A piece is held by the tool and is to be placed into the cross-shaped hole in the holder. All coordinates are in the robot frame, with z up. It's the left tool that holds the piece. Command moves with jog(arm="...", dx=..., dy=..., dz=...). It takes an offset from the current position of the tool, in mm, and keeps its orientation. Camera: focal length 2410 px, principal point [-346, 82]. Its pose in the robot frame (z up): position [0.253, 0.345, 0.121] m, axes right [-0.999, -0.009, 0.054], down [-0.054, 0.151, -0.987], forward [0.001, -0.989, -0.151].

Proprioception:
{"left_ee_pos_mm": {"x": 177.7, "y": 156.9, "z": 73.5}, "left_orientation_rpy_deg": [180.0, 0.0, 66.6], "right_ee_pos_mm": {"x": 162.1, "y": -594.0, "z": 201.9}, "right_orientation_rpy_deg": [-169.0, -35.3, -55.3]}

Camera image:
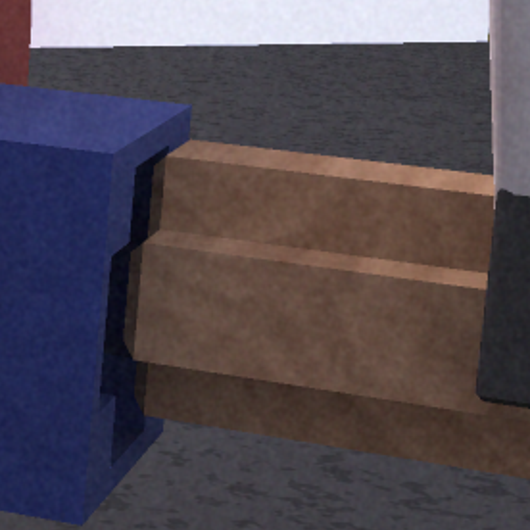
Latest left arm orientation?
[180.0, 0.0, 66.6]

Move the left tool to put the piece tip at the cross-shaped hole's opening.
jog(arm="left", dx=1.6, dy=3.4, dz=-1.9)

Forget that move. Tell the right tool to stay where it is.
jog(arm="right", dx=0.0, dy=0.0, dz=0.0)
